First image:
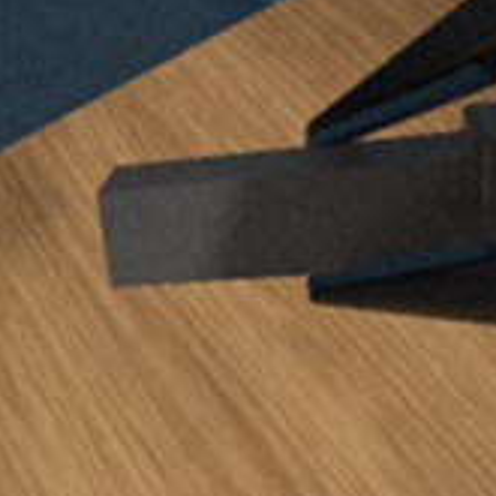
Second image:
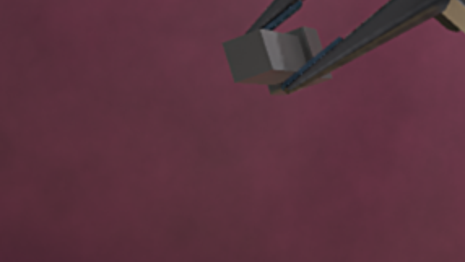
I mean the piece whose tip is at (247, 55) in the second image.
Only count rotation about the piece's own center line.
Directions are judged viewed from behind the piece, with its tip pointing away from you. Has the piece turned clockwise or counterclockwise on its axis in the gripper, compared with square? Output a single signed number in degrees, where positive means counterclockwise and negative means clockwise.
29
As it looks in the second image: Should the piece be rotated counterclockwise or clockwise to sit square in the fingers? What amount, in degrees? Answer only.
Counterclockwise, 29°
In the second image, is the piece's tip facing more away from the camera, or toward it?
Toward
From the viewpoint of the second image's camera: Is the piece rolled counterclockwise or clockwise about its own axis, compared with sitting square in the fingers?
Clockwise
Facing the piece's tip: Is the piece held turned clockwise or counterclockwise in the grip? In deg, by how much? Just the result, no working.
Clockwise, 29°
